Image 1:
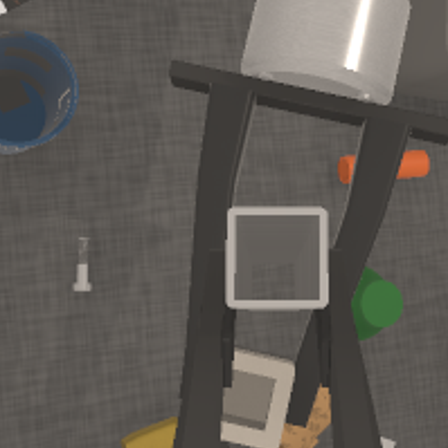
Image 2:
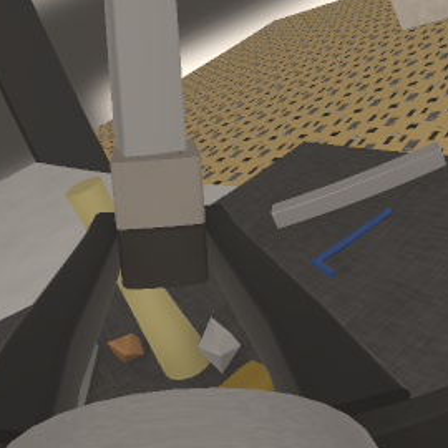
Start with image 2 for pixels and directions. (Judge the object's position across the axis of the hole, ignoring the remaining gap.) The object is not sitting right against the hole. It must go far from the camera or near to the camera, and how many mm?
Far from the camera, by 35 mm.

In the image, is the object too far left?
Yes

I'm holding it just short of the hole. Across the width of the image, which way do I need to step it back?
To the right.

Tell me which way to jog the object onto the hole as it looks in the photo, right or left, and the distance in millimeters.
Right, 1 millimeter
